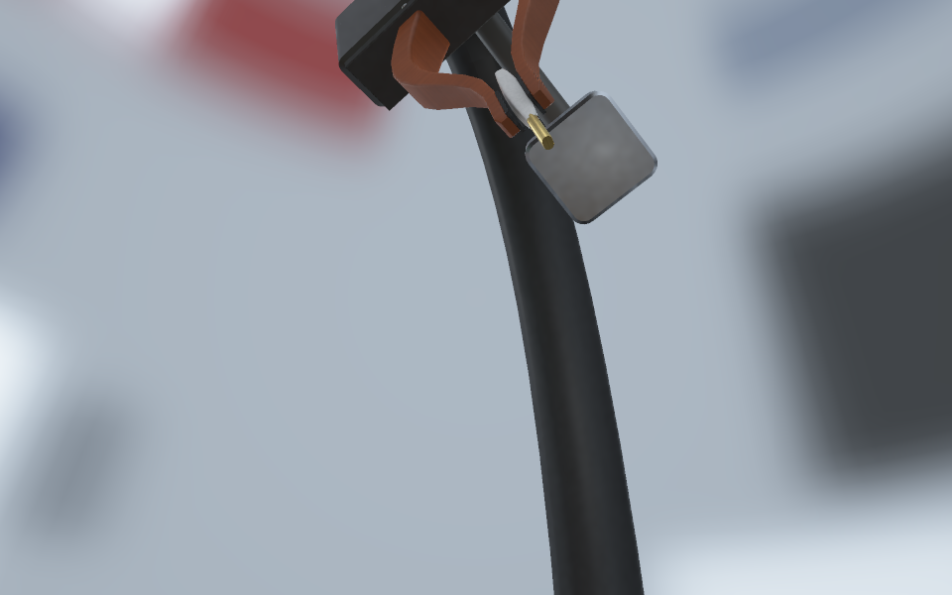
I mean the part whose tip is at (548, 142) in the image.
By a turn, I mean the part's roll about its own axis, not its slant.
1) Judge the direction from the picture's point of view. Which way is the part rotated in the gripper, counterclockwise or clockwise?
Clockwise
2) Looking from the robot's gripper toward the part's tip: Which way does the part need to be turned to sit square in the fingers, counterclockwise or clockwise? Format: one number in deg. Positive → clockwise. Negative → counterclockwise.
+17
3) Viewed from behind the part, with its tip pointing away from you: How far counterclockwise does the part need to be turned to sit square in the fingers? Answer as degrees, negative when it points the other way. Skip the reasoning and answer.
-17
